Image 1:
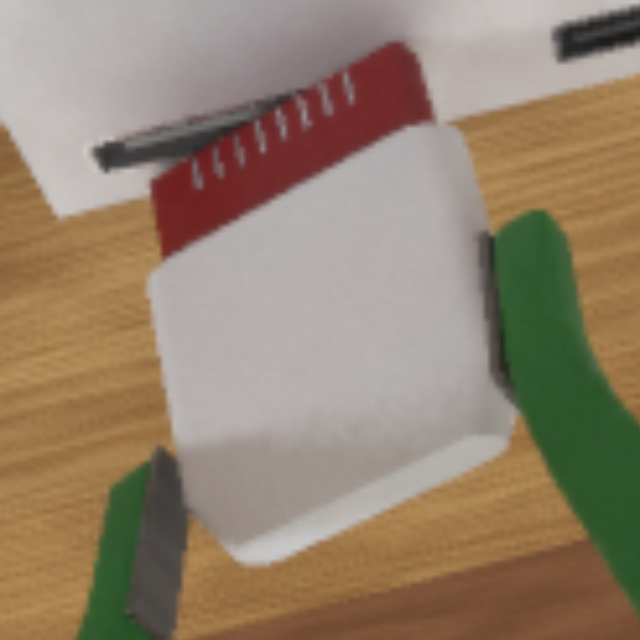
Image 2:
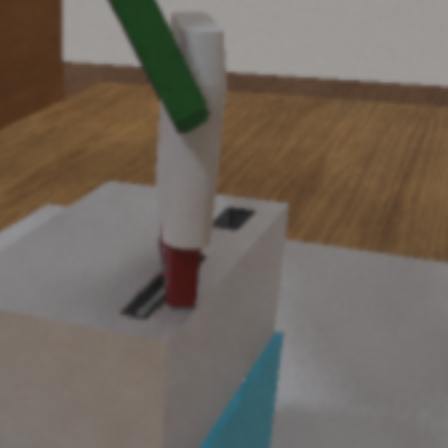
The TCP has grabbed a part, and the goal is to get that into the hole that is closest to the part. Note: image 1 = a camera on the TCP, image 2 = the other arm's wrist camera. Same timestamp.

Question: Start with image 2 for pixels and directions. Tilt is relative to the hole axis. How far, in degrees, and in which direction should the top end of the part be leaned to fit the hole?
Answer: 1.7° to the left

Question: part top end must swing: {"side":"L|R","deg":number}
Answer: {"side":"L","deg":1.7}

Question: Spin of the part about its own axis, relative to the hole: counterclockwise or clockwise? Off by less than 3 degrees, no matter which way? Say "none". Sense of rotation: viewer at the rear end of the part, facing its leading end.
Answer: Counterclockwise

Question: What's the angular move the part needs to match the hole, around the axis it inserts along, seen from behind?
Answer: 23.9 degrees clockwise

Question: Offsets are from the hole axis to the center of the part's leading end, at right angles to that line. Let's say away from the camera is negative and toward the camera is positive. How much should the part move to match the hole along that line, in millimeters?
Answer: +2.9 mm

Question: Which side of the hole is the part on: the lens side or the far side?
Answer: the far side

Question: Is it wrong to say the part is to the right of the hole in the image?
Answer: No

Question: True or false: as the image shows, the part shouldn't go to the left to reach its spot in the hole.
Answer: False

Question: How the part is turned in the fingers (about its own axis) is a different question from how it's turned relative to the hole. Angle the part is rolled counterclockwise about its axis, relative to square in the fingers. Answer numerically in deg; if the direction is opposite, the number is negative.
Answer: 1.2

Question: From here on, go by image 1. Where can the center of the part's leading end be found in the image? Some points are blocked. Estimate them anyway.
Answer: (280, 120)

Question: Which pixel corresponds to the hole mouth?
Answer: (246, 122)

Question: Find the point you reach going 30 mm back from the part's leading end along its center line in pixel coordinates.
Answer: (345, 403)

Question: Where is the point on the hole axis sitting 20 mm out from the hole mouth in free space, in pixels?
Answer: (278, 304)

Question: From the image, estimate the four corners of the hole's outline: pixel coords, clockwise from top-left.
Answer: (87, 146), (394, 69), (402, 98), (101, 173)

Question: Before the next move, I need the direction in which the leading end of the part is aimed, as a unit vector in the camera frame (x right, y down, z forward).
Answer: [-0.21, -0.81, 0.56]

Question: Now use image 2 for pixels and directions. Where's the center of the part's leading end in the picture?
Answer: (175, 274)

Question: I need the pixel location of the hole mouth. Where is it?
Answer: (166, 283)

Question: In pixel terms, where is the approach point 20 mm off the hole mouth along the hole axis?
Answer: (171, 162)

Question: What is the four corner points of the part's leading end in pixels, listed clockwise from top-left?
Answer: (158, 245), (183, 245), (196, 308), (167, 308)

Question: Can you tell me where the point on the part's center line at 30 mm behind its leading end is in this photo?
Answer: (190, 87)

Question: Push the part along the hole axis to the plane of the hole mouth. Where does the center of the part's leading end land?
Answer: (175, 276)

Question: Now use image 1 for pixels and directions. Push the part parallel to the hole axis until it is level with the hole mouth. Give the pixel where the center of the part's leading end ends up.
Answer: (279, 116)
